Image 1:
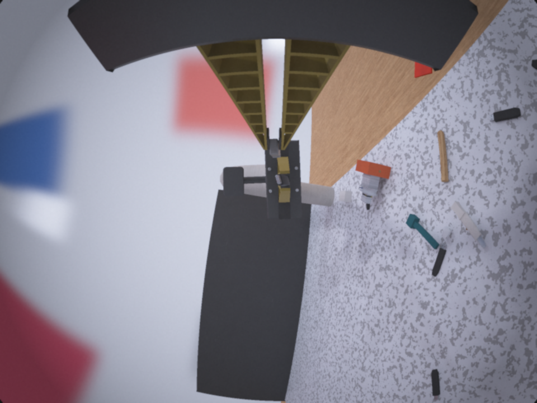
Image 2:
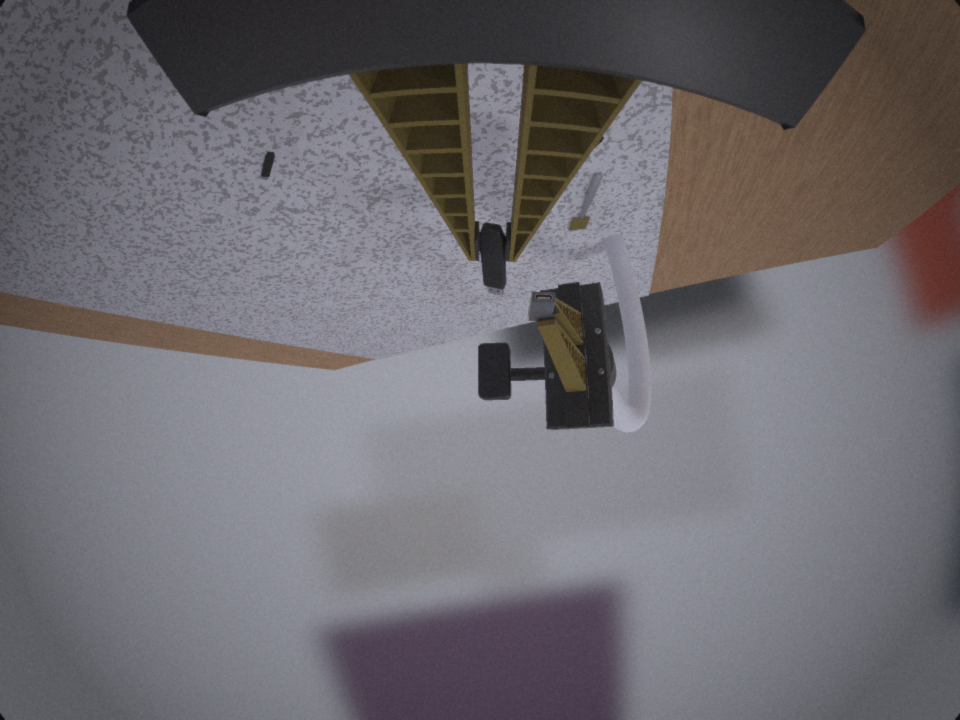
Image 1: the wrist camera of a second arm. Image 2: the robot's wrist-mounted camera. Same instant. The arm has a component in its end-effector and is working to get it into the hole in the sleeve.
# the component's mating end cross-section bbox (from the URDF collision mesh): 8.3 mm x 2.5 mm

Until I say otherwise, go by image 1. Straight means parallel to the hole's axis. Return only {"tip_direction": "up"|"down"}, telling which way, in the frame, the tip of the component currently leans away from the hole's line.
{"tip_direction": "up"}
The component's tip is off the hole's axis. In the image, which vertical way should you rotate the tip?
Down
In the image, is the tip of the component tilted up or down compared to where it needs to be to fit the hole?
up
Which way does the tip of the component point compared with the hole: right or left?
Left
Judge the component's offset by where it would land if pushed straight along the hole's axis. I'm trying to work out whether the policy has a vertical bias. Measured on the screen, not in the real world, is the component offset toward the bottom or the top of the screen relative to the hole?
Bottom
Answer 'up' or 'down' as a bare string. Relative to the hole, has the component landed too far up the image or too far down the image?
down
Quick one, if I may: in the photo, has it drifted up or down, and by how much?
Down, 25.0 mm
